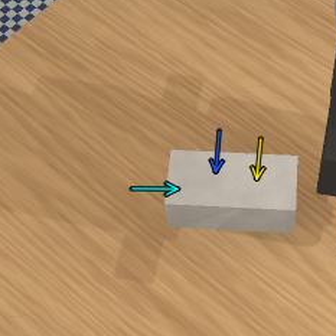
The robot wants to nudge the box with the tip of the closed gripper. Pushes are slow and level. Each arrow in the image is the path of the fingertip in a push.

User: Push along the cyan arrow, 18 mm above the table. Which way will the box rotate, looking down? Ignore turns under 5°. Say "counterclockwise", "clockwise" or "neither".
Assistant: neither
